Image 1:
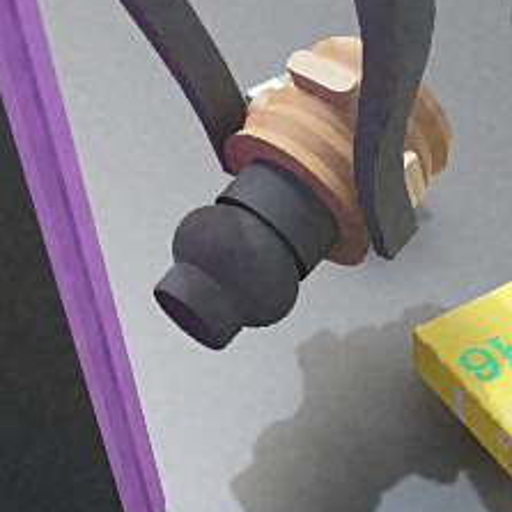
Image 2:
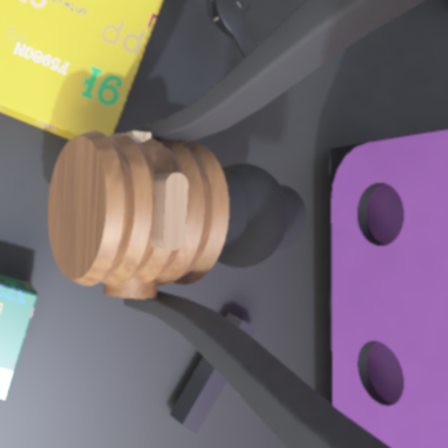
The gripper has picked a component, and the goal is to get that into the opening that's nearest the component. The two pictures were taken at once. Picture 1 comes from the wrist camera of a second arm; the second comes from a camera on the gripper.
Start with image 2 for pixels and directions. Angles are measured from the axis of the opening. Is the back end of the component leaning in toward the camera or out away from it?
toward

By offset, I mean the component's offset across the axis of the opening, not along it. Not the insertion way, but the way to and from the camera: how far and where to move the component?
2.7 mm farther from the camera

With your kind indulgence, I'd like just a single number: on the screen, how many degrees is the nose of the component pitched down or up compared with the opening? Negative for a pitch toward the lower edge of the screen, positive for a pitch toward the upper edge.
-3.5°

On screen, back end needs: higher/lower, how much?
Lower, 3.5°
